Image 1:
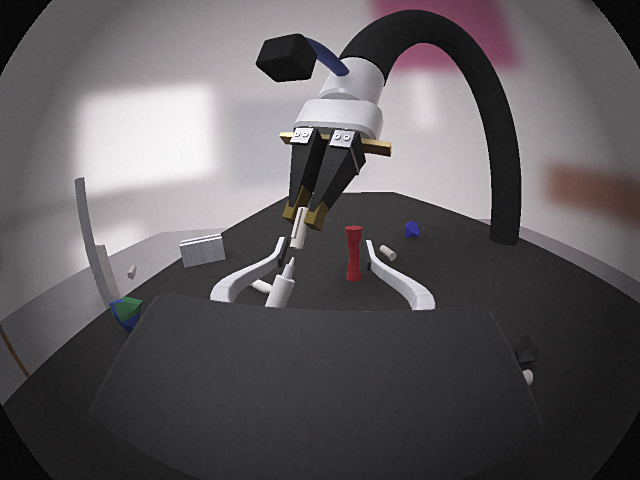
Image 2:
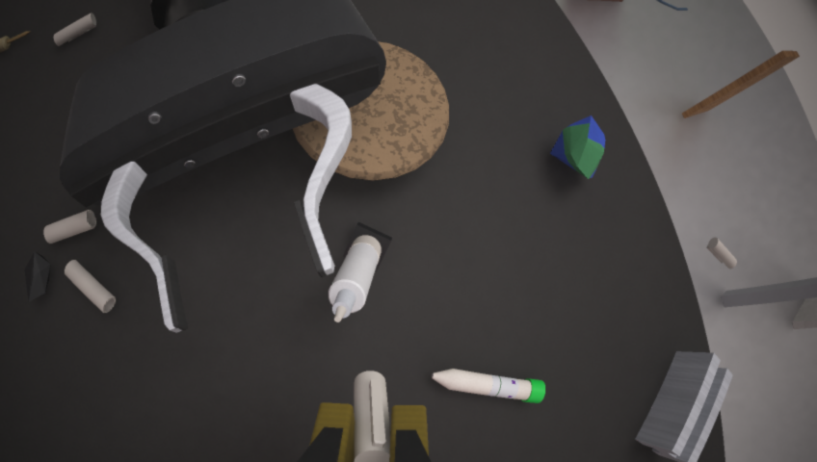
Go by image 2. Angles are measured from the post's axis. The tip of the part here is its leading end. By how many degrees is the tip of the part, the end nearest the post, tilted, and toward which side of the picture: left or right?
9° to the left
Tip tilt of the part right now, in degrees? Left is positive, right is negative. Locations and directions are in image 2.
+9°
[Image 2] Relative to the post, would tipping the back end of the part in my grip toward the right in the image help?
No
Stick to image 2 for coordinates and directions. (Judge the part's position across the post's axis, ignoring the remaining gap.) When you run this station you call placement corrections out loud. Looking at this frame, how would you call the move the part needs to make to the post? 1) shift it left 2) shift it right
1
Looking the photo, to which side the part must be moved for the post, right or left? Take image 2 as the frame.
Left
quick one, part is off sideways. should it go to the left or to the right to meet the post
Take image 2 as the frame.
to the left
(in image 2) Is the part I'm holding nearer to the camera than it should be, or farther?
It's farther than it should be.
